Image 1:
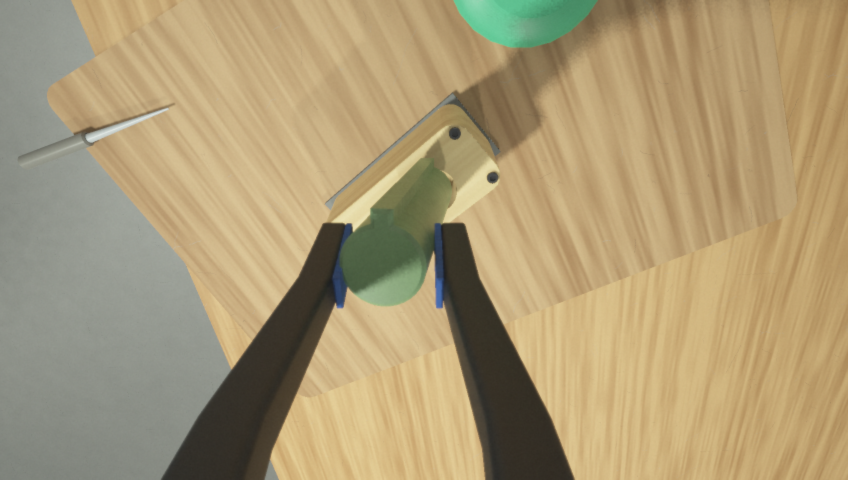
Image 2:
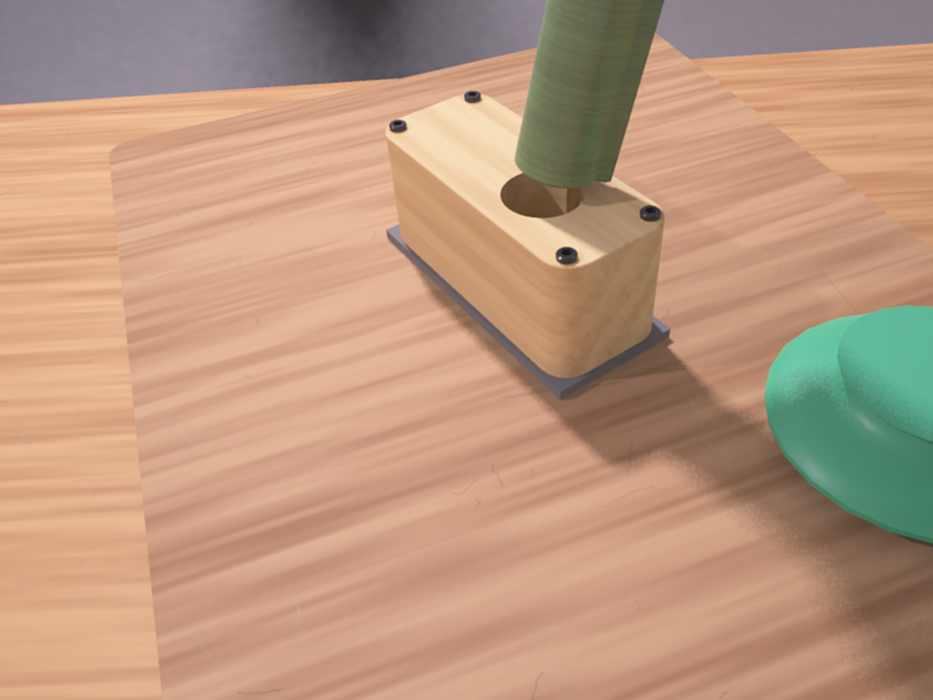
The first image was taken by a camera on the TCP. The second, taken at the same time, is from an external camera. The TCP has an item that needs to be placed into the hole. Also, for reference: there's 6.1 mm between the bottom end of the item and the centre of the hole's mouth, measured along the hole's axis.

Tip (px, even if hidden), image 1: (427, 190)
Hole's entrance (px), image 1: (432, 191)
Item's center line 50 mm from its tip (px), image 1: (412, 214)
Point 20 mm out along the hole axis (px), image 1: (433, 208)
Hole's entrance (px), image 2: (542, 193)
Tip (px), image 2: (554, 169)
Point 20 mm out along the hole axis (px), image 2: (542, 130)
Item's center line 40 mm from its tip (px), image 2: (590, 26)
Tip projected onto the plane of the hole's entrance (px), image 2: (554, 187)
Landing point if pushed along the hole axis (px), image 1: (427, 185)
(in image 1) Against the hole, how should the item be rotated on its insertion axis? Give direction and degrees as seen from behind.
Anticlockwise 41°
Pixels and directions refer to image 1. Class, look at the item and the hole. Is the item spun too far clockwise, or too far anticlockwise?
clockwise
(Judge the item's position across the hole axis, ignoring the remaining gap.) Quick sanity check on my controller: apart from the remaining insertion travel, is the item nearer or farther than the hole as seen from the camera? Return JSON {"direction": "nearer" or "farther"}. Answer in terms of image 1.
{"direction": "nearer"}
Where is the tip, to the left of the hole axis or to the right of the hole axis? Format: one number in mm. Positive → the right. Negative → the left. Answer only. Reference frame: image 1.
-2.6
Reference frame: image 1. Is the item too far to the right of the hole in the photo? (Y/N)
N
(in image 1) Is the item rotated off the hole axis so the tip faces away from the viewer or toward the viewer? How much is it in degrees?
Away, 12°
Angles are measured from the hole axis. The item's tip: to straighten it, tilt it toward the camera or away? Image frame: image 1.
Toward, by 12°.
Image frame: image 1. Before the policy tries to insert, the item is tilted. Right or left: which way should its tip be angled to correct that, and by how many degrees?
Left, 6 degrees
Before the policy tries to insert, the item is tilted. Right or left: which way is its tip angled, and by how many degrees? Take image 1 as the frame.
Right, 6 degrees
